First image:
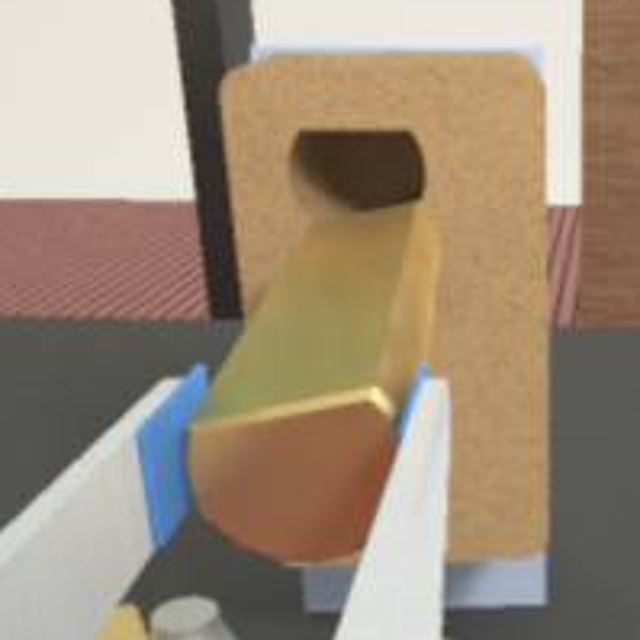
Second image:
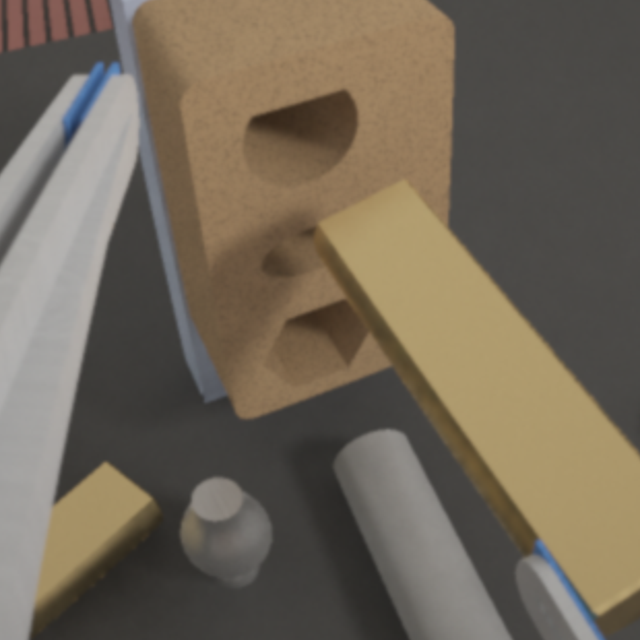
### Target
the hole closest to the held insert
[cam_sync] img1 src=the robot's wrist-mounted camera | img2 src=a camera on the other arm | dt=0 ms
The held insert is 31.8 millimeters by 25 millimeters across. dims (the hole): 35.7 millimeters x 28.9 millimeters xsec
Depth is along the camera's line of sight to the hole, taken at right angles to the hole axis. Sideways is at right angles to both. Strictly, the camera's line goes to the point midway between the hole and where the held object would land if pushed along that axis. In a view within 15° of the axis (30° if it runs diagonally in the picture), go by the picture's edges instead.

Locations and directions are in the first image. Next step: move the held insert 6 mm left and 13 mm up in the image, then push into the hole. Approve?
No. Turn the held insert 11° clockwise, as seen from its rear end. Then make that move, and push it straight in.
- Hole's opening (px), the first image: [357, 172]
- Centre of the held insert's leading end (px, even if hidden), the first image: [374, 247]
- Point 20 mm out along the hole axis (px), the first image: [348, 186]
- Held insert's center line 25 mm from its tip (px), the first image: [364, 274]
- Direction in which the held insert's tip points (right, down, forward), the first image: [-0.07, -0.38, 0.92]
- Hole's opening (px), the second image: [301, 134]
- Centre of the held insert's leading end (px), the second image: [365, 221]
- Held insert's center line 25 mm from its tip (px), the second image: [410, 279]
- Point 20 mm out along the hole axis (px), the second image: [331, 173]
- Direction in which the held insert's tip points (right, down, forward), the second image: [-0.40, -0.50, 0.76]
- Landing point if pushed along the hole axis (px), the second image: [323, 165]
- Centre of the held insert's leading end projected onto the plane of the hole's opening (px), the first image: [383, 222]
